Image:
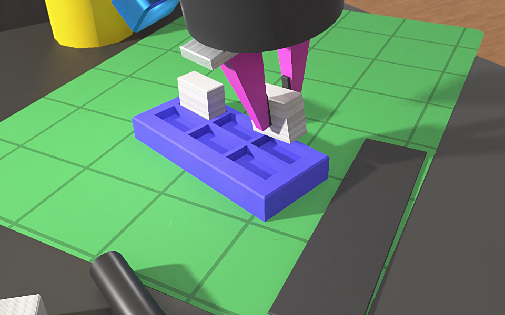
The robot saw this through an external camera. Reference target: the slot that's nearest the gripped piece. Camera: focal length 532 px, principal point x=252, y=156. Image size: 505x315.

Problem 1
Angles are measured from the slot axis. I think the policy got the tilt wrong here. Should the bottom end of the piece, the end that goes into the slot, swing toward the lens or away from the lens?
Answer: away

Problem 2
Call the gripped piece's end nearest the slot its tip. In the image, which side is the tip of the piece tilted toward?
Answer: Right

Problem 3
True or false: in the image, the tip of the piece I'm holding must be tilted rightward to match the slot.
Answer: False

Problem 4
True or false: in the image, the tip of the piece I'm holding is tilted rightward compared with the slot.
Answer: True

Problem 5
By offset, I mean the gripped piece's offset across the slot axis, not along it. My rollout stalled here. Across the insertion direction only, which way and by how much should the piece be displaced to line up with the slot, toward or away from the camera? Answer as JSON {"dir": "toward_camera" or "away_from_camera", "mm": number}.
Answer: {"dir": "toward_camera", "mm": 3.1}

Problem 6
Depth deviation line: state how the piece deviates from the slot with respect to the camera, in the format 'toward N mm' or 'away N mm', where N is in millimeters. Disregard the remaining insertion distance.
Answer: away 3.1 mm

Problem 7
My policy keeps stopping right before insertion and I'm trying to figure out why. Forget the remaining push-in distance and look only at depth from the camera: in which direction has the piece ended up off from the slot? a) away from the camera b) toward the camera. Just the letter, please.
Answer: a
